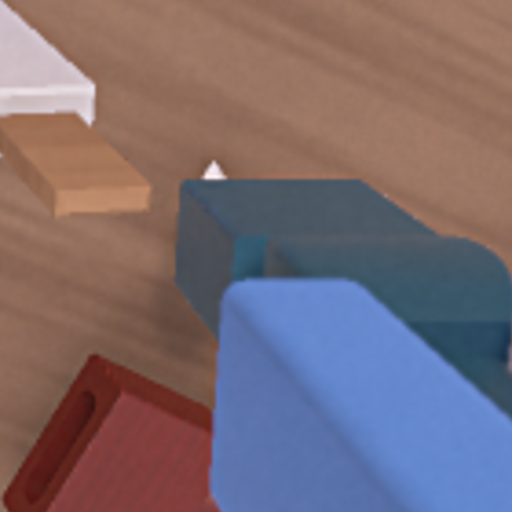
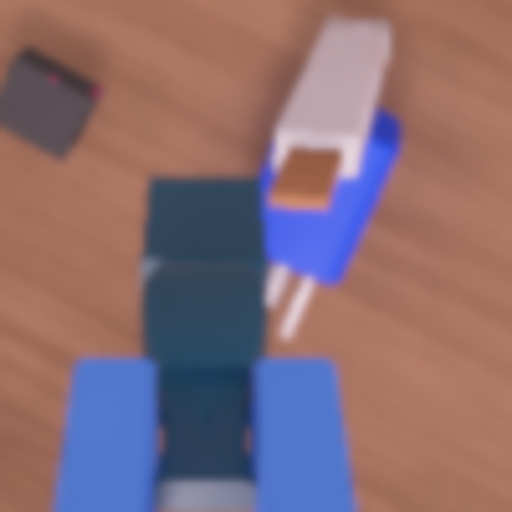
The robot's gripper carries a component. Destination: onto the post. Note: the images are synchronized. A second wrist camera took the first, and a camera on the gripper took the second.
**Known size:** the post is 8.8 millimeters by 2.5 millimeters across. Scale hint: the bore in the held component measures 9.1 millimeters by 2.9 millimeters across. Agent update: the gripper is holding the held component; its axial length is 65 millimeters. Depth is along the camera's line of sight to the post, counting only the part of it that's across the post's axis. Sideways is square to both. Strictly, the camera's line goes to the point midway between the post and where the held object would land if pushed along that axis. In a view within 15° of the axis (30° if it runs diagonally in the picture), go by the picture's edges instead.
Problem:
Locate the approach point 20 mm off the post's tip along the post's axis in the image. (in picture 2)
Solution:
(280,250)

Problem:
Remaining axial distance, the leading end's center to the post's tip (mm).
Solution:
7 mm

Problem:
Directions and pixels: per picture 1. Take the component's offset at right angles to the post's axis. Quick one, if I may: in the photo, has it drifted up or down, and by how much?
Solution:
Down, 1 mm

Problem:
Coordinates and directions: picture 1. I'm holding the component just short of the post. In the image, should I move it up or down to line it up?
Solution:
up

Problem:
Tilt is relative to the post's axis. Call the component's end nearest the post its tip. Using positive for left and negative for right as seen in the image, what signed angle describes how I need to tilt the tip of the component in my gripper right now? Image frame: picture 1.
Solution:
10°

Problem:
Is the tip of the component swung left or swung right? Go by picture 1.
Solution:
It's swung right.

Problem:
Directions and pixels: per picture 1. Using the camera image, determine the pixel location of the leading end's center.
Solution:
(268,233)

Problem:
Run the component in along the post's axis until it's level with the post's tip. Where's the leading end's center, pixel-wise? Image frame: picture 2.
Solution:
(213,191)

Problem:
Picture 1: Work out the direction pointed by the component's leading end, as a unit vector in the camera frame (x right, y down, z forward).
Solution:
[0.00, -0.31, 0.95]

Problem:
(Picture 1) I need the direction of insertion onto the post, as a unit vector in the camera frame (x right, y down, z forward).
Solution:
[-0.18, -0.43, 0.89]

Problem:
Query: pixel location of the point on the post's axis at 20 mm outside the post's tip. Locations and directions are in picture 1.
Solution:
(183,286)

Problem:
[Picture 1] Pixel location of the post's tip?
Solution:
(105,204)

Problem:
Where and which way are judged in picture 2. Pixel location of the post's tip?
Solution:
(298,202)

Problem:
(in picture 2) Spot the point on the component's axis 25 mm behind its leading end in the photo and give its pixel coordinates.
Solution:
(204,297)

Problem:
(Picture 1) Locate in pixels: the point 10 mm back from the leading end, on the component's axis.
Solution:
(294,258)

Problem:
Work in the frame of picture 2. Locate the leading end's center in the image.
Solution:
(204,206)

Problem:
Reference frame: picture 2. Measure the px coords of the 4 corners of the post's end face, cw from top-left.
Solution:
(272,196), (324,200), (323,208), (272,204)

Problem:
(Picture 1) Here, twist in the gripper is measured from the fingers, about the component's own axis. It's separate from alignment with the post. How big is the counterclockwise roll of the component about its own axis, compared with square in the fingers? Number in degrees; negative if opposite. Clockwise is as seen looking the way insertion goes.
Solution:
0

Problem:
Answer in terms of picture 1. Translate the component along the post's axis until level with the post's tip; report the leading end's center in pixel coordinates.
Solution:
(238,207)

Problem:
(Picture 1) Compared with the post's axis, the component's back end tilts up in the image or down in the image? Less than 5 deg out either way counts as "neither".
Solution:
Up

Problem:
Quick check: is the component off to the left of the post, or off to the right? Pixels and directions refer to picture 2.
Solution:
It's off to the left.

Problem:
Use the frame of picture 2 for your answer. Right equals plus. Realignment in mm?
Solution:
12 mm
